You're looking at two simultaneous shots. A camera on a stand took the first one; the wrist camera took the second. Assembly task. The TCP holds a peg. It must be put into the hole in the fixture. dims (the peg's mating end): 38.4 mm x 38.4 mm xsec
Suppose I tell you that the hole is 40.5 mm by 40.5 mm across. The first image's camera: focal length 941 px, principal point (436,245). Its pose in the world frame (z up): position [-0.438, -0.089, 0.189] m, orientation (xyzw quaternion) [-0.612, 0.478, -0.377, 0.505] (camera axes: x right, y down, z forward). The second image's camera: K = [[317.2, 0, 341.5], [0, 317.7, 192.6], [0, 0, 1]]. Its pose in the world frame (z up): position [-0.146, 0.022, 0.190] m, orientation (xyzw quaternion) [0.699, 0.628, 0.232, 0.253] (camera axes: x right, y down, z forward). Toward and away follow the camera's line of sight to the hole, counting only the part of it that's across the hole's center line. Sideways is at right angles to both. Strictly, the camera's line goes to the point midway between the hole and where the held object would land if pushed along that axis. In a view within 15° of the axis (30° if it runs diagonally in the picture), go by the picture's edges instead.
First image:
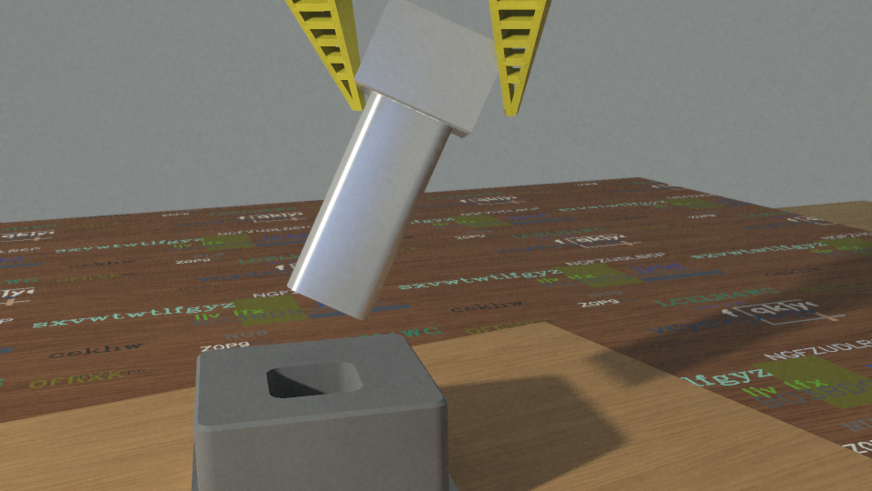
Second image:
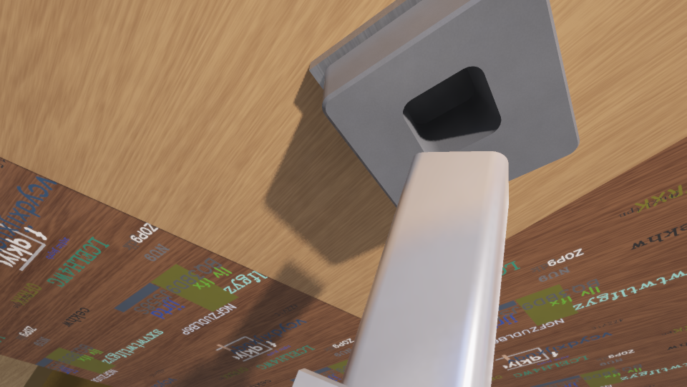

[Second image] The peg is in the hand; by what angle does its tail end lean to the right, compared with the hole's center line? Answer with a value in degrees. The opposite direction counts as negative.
-26
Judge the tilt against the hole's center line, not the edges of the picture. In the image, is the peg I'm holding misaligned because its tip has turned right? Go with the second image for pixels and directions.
Yes
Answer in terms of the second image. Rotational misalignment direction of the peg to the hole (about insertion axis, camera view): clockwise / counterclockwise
clockwise
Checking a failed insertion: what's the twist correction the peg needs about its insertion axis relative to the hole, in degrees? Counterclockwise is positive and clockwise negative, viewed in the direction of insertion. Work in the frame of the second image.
13°
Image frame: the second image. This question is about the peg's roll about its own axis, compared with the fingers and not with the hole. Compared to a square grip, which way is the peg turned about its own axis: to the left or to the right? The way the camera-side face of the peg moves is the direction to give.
Left
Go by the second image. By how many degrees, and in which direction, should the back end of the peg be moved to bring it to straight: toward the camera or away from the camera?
2°, toward the camera
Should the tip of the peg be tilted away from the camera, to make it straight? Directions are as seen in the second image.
Yes
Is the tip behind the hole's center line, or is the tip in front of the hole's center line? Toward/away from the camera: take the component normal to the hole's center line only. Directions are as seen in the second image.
Behind
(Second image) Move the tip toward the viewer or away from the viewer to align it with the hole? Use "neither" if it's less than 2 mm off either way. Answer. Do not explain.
Toward
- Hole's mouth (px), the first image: (313,379)
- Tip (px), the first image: (329,299)
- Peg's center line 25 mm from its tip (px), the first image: (352,248)
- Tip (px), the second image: (460,181)
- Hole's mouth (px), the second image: (452,117)
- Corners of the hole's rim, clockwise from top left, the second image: (397,107), (478,59), (504,127), (431,164)
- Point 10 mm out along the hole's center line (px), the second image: (458,127)
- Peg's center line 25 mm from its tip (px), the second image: (450,228)
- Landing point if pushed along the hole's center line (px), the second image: (441,142)
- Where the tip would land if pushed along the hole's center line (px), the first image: (333,369)
